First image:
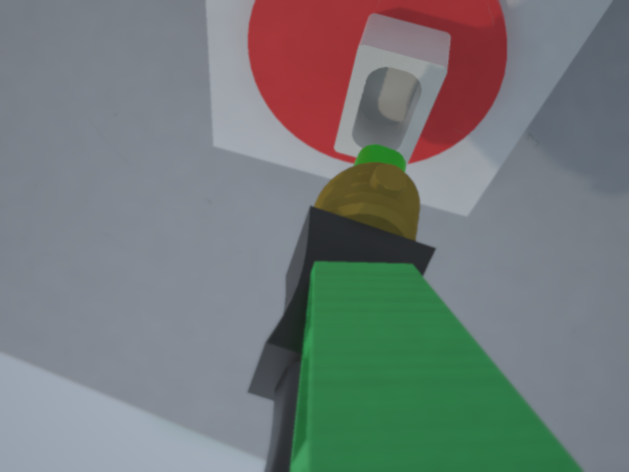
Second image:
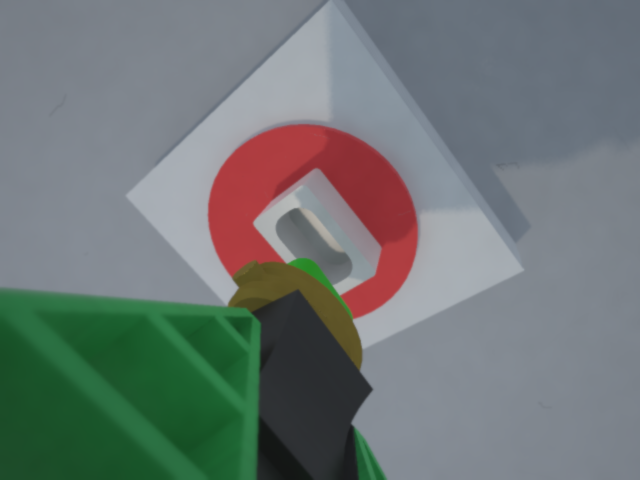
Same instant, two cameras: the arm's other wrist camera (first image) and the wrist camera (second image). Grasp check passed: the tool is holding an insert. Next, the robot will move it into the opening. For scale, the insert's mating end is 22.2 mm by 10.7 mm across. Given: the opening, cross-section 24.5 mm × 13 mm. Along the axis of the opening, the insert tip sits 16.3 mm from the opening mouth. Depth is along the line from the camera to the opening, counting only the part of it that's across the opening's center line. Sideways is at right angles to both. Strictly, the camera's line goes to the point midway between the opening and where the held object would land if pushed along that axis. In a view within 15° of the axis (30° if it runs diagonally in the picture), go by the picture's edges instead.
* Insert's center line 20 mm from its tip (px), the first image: (356, 248)
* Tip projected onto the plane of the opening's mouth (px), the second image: (331, 263)
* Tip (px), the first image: (371, 180)
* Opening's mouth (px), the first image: (384, 114)
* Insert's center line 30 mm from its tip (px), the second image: (279, 383)
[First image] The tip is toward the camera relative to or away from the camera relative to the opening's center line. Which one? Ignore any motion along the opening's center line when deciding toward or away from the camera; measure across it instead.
Away
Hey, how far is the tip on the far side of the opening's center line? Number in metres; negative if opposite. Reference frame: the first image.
0.006
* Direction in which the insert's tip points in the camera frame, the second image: [0.23, -0.44, 0.87]
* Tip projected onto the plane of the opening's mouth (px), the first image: (381, 135)
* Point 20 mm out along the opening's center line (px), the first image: (371, 171)
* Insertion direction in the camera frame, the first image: [0.23, -0.77, 0.60]
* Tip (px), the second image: (317, 295)
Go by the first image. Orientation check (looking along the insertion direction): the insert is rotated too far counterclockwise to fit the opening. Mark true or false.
False
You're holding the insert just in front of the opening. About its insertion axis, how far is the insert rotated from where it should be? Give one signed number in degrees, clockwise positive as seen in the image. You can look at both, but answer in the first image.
+5°
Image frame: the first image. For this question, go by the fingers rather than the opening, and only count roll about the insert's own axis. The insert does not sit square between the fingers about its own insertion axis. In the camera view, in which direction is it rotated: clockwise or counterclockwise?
Clockwise
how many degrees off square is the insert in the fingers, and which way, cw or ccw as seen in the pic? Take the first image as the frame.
5° cw
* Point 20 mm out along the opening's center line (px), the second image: (293, 286)
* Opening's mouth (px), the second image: (314, 247)
